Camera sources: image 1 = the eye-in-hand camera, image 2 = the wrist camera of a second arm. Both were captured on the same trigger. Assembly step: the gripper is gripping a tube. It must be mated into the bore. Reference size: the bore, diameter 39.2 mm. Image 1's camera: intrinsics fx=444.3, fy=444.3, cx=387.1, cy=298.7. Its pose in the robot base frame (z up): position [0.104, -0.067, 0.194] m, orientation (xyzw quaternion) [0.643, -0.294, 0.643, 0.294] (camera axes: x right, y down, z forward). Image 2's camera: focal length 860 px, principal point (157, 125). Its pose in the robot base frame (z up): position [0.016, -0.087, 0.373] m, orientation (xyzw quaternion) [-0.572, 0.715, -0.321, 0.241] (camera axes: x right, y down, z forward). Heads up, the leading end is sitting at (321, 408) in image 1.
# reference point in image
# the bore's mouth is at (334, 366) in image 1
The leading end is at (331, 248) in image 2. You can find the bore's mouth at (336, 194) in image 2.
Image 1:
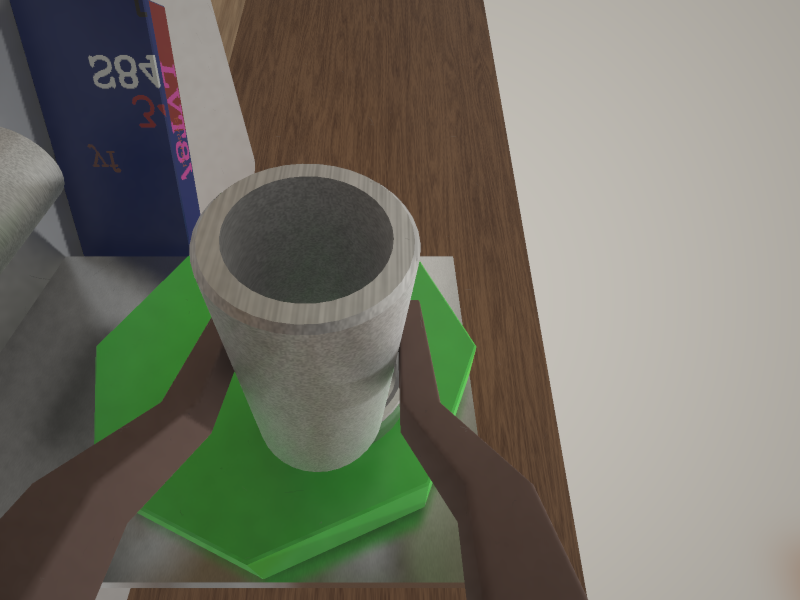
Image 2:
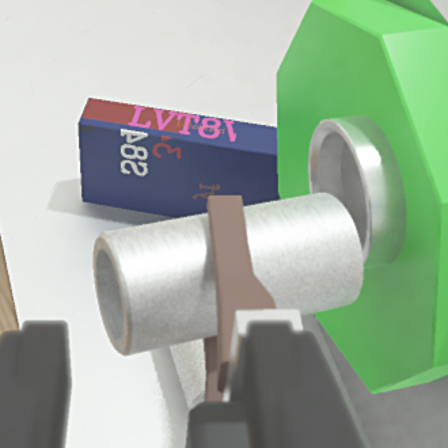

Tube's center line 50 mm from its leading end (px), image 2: (173, 281)
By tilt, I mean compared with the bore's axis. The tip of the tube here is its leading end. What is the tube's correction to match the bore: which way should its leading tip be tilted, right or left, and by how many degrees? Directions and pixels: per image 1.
Right, 4 degrees
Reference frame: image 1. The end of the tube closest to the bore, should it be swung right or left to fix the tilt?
It should be swung right.
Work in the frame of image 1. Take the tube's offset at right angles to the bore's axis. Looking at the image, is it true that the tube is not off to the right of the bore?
Yes
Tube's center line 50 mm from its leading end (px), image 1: (313, 304)
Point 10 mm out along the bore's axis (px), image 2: (306, 199)
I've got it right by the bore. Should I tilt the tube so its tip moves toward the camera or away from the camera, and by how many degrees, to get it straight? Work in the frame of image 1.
Tip toward the camera, 7°
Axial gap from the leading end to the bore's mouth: 9 mm
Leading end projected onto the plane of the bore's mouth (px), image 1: (325, 422)
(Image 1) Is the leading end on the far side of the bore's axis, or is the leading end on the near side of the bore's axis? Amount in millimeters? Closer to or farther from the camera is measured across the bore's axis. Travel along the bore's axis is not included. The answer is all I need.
Near side, 18 mm
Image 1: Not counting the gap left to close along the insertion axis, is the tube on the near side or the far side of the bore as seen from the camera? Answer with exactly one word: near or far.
near
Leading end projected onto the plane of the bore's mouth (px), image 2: (360, 243)
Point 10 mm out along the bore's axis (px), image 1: (331, 348)
